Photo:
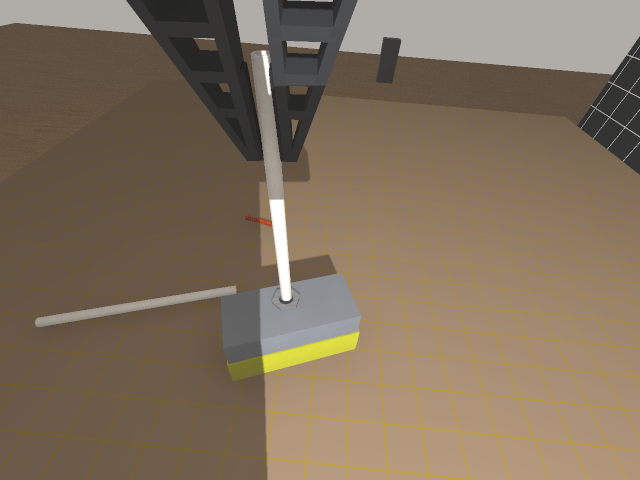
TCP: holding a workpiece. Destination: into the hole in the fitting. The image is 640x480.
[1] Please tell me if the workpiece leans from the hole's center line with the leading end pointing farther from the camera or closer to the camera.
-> Farther
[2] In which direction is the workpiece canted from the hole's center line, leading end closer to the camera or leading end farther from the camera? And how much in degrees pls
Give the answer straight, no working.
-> Farther, 5°
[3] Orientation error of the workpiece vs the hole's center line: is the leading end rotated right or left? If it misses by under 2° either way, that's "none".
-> none
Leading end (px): (286, 296)
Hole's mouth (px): (286, 298)
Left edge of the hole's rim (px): (279, 298)
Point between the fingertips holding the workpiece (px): (272, 157)
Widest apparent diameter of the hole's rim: 14 px
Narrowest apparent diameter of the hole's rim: 11 px
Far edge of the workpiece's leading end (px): (286, 292)
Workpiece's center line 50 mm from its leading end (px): (281, 245)
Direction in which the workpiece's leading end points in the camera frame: [-0.03, 0.69, 0.73]
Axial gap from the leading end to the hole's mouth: 0.5 mm
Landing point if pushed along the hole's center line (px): (286, 297)
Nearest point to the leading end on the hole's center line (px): (286, 297)
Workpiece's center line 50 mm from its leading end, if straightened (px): (282, 239)
